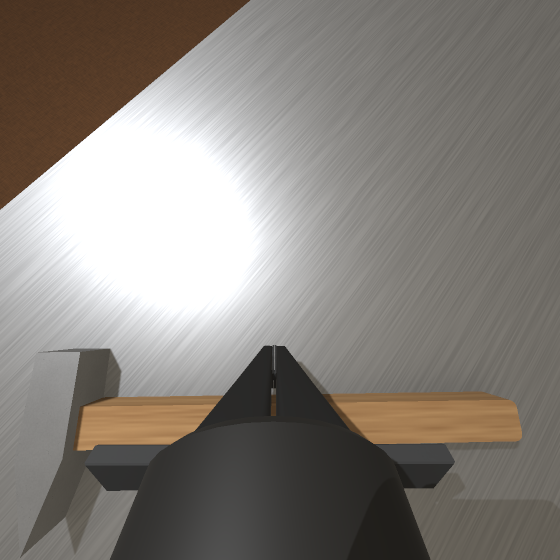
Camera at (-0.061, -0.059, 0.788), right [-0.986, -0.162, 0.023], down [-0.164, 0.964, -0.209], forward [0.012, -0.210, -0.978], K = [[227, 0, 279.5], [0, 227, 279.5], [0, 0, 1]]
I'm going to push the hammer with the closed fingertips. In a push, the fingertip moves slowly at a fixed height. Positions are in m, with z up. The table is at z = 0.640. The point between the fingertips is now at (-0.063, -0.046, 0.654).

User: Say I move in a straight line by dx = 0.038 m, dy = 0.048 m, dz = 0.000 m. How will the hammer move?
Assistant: It slides, and turns clockwise by about 25° (seen from above).

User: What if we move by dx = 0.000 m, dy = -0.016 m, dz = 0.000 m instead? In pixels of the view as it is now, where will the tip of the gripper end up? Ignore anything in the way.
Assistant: (278, 324)

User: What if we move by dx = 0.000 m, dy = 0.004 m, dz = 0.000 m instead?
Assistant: (273, 359)

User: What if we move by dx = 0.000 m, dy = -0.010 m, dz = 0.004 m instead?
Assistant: (277, 334)

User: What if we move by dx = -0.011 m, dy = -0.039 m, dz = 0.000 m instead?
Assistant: (304, 287)

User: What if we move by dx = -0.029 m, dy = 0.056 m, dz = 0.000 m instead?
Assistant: (312, 474)
